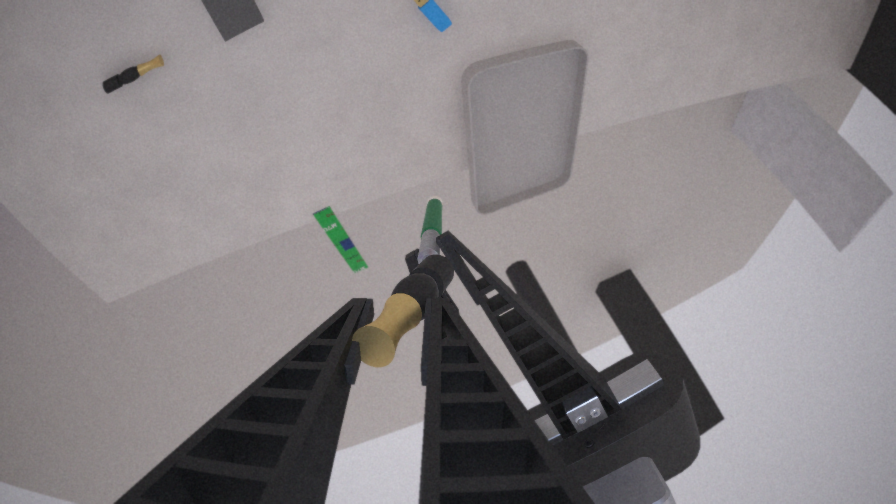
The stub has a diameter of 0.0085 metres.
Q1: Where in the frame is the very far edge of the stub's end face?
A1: (428, 267)
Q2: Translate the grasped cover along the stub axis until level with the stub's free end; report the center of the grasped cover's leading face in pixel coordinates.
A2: (437, 262)
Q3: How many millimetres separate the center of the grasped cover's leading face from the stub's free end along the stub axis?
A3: 9.6 mm
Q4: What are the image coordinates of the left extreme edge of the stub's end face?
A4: (422, 260)
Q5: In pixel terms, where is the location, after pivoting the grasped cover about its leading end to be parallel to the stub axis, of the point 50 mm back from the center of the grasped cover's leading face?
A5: (434, 334)
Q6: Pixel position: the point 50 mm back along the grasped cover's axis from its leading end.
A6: (386, 330)
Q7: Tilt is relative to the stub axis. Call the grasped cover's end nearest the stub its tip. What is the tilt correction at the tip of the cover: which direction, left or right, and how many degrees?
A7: Left, 14°
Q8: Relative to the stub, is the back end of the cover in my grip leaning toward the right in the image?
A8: No
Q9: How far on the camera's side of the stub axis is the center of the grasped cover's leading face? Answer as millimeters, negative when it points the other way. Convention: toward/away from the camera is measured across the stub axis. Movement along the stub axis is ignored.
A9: -0.5
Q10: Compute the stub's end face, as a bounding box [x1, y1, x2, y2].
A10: [422, 254, 435, 267]
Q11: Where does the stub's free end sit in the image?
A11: (428, 260)
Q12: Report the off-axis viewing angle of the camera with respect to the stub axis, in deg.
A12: 18°
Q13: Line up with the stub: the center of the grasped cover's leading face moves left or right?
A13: Left
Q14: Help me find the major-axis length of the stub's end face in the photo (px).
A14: 13 px
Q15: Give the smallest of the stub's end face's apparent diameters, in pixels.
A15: 12 px
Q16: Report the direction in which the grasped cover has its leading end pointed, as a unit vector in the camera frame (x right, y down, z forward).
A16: [0.24, -0.27, 0.93]
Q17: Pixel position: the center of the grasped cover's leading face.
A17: (437, 270)
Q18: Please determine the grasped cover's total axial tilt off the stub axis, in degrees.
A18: 14°
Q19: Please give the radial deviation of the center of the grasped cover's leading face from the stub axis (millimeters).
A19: 3.5 mm
